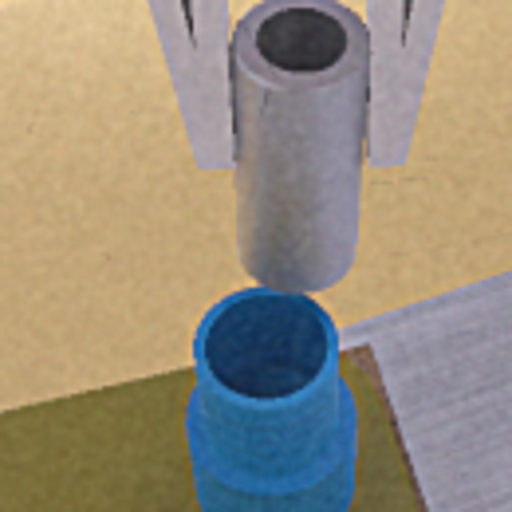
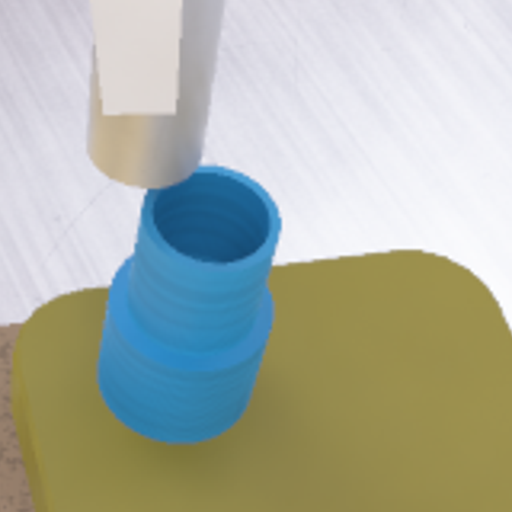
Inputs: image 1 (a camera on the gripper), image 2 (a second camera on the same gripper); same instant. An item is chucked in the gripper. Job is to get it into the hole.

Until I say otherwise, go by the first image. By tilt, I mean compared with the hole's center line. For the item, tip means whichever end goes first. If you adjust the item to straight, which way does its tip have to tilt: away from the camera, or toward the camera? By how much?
Away from the camera, 2 degrees
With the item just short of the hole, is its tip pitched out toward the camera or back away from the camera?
Out toward the camera
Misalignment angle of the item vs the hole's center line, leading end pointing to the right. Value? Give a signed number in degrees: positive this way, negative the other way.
-2
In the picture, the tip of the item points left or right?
left
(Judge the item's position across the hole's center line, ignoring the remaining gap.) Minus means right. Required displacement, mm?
3.7 mm
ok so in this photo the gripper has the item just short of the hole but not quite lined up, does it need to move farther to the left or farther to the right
farther to the left
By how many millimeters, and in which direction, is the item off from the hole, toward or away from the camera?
8.1 mm away from the camera
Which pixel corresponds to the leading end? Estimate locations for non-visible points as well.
(297, 245)
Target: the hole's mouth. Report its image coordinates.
(266, 346)
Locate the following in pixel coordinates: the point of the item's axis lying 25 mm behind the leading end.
(301, 76)
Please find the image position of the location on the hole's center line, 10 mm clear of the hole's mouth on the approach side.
(262, 293)
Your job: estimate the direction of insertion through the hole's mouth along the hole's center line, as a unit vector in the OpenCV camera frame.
[-0.01, 0.51, 0.86]
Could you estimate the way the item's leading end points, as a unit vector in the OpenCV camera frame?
[-0.05, 0.54, 0.84]
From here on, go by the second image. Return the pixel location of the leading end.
(144, 145)
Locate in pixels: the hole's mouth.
(211, 216)
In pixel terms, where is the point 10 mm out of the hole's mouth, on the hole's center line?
(226, 154)
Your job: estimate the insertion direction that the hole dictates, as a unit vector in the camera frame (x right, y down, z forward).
[-0.14, 0.61, 0.78]
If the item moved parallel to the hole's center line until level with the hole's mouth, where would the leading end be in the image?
(137, 187)
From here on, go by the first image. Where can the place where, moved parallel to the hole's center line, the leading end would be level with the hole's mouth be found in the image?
(298, 281)
